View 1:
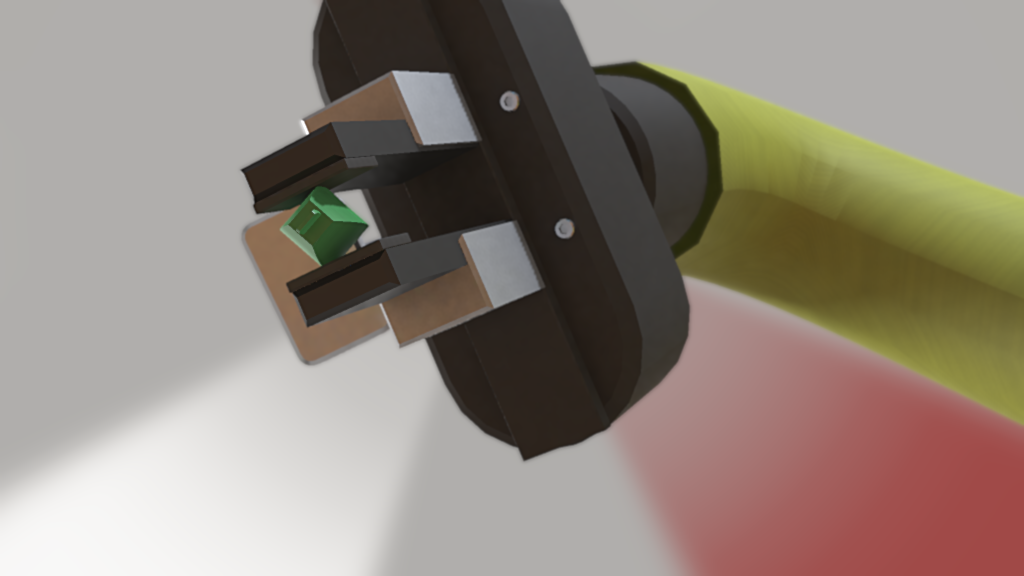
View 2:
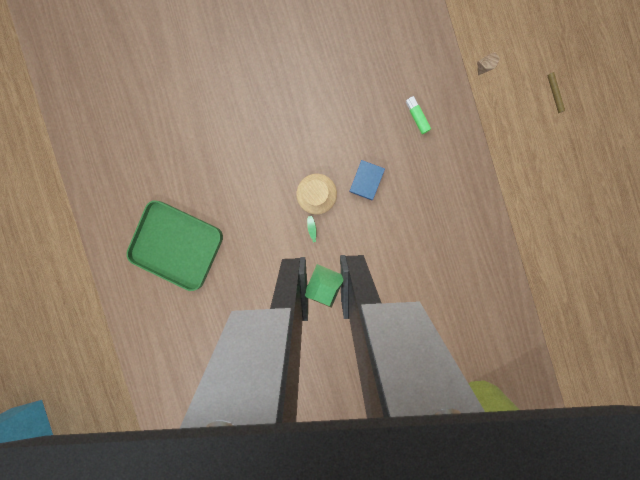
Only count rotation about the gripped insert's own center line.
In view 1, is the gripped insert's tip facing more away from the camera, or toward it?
toward

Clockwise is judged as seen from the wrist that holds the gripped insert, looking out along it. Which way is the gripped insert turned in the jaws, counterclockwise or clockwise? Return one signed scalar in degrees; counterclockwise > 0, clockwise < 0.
-26
